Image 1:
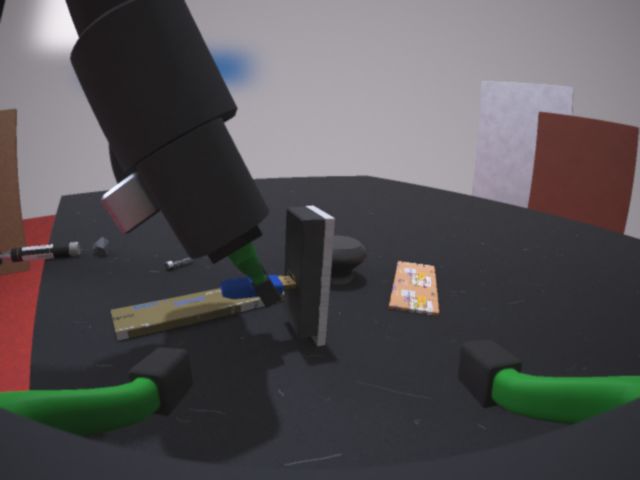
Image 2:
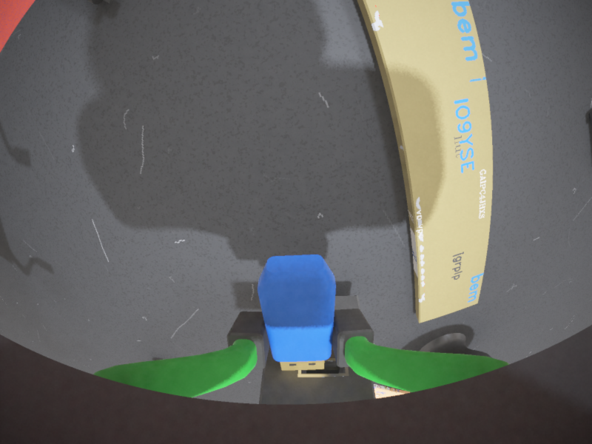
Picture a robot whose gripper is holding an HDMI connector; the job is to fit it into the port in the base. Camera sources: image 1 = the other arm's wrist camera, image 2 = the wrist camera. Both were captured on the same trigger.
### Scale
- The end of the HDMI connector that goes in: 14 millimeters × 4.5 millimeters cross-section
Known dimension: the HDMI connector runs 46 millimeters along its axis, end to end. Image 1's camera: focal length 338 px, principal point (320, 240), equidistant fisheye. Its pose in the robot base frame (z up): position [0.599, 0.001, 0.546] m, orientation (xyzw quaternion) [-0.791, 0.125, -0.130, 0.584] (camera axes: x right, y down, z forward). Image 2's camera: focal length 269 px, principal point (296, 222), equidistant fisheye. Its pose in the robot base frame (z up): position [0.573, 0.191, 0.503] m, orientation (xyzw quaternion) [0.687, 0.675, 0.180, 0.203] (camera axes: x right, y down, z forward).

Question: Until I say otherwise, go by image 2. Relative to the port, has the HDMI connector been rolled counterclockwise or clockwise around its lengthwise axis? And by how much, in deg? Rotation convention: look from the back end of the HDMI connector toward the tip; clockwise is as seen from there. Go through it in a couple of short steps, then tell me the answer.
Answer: Across its tip, its midline runs from (282, 365) to (323, 363)
Matched to the port, that would run from (282, 364) to (323, 364)
So it's rolled about 2° counterclockwise
=> 2° counterclockwise
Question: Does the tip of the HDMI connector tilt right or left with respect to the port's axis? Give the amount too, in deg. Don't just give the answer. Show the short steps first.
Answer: Tip at (302, 364)
30 mm back along its center line: (298, 309)
If it were straight, that would be at (302, 309)
The difference has a component of 3.5 px left
At about 3.9 px/mm, that's 3.5 / 3.9 = 0.9 mm
Its back end leans asin(0.9 / 30) = 2° that way, so its tip points right
=> 2° right
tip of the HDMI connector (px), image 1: (293, 283)
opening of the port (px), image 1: (290, 277)
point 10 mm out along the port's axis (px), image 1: (275, 278)
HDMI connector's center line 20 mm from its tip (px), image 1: (262, 286)
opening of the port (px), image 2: (323, 367)
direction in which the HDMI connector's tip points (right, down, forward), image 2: [0.05, 0.85, 0.52]
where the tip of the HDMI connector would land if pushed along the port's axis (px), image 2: (302, 365)
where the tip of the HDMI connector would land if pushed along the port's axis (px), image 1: (293, 283)
